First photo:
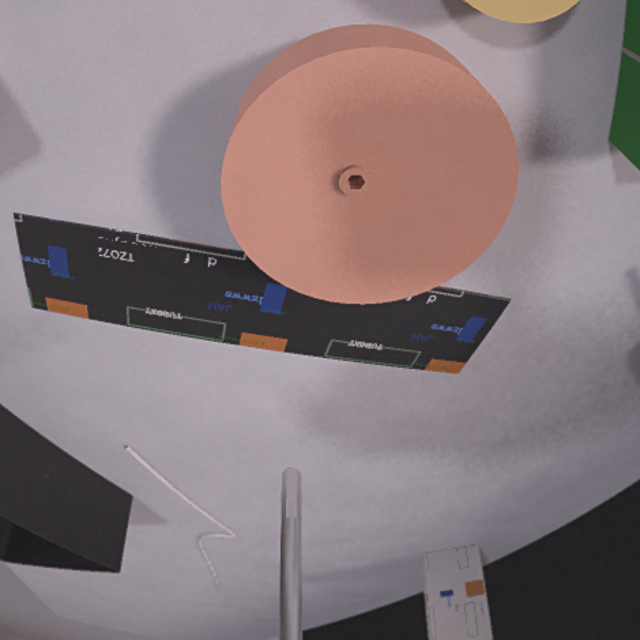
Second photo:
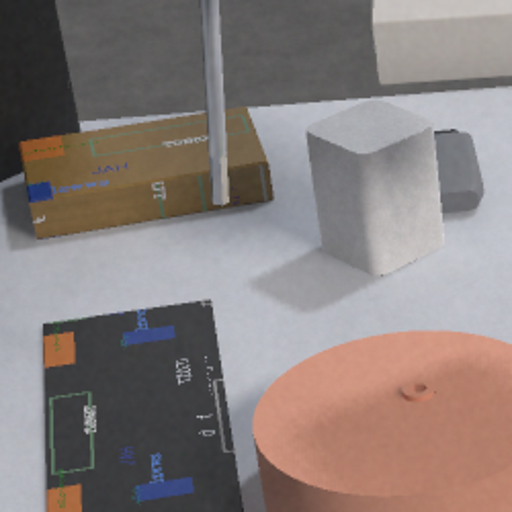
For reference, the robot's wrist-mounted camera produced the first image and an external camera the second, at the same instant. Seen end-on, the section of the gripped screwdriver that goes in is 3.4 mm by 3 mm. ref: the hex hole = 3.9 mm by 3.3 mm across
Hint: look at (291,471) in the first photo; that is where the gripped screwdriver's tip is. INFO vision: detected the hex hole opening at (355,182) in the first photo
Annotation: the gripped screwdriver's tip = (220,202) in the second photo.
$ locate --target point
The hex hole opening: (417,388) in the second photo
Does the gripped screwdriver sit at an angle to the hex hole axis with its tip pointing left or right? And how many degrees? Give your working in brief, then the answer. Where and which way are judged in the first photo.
Tip at (291,471)
20 mm back along its center line: (290,576)
If it were straight, that would be at (290,579)
The difference has a component of 1.2 px right
At about 6.37 px/mm, that's 1.2 / 6.37 = 0.2 mm
Its back end leans asin(0.2 / 20) = 1° that way, so its tip points left
Answer: 1 deg left

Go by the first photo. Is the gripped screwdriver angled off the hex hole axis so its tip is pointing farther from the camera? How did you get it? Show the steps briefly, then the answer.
If it were straight, the gripped screwdriver would be seen about 65° from end-on
It's seen about 60° from end-on
Its back end leans 65 - 60 = 5° closer to the camera, so its tip points farther from the camera
Answer: Yes

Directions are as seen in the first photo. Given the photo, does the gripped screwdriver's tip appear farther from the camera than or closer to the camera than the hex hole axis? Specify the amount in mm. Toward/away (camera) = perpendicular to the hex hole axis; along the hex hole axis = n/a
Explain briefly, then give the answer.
The first photo: tip at (291,471), hex hole at (355,182)
The second photo: tip at (220,202), hex hole at (417,388)
Let g be the gap along the axis, d the offset away from the first photo's camera, and s the offset to the right in the first photo
s ≈ -14.8 mm
In the first photo it looks 46.9 mm out along the axis: 0.52 g + 0.84 d + 0.13 s = 46.9
In the second photo it looks 39.3 mm out along the axis: 0.85 g - 0.2 d - 0.48 s = 39.3
Solving: g = 45.0 mm, d = 30.3 mm
Answer: 30.3 mm farther

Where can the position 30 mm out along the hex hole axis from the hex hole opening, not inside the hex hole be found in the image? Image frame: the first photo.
(374,287)

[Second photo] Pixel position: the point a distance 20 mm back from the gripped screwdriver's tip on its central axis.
(215,103)

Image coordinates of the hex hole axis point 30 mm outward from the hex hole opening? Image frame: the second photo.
(403,257)

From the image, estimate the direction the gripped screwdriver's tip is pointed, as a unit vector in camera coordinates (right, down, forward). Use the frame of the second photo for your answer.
[-0.05, 0.84, 0.53]

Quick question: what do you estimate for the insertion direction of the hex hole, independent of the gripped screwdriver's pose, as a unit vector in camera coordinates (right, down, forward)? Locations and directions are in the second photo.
[0.04, 0.82, 0.57]

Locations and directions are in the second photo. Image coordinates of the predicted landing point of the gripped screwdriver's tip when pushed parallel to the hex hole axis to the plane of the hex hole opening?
(252,400)

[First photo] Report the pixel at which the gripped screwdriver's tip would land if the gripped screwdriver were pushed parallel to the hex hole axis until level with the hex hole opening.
(293,295)
